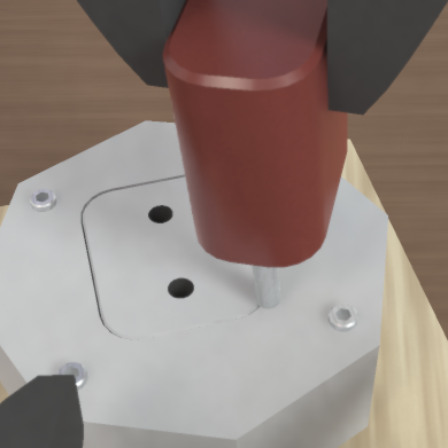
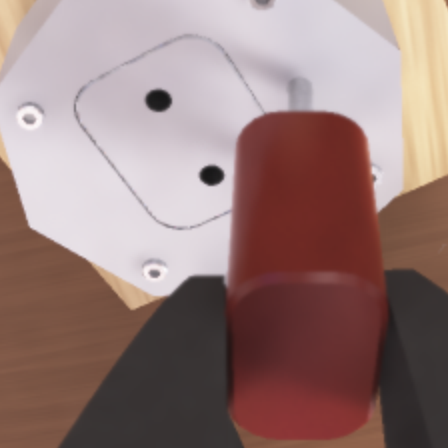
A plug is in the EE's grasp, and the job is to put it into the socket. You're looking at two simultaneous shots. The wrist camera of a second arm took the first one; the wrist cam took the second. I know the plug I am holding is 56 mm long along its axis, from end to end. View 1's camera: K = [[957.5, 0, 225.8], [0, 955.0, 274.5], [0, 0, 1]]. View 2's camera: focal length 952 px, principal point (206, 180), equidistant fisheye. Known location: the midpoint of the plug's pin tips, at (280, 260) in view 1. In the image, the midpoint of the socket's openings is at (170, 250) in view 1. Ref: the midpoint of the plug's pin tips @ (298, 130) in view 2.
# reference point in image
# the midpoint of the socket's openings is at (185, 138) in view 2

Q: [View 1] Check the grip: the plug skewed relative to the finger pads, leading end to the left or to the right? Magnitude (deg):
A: 3.3 degrees right
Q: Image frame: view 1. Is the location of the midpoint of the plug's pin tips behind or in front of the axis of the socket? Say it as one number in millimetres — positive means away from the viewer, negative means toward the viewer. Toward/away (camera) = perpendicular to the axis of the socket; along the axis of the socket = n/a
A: -4
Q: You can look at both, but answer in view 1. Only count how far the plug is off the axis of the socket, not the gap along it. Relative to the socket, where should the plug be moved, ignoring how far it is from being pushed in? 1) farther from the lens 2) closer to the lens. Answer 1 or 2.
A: 1
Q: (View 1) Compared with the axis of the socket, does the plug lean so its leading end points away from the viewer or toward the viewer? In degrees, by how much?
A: 0.6 degrees away
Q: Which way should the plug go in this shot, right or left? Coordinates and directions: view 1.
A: It should go left.
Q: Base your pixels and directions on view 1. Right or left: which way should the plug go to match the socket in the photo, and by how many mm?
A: Left, 20 mm
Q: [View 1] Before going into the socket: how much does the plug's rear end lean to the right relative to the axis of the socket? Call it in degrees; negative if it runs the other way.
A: -3.5
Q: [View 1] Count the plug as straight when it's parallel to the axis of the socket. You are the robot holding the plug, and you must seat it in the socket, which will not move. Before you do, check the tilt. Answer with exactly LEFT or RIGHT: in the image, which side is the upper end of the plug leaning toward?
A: LEFT
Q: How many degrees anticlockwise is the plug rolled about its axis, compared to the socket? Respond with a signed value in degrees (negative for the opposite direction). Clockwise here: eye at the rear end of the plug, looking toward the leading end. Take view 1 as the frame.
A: -27.9
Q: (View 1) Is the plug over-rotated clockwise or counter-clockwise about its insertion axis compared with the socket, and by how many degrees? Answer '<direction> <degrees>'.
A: clockwise 27.9
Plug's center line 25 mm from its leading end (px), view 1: (271, 162)
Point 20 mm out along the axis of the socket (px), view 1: (160, 172)
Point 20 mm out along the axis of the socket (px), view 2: (183, 206)
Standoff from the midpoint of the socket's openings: 1 mm
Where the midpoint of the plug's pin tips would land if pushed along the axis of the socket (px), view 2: (298, 128)
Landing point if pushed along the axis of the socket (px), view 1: (280, 261)
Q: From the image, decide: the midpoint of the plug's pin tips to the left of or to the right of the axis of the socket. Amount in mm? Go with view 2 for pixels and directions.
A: 21 mm right
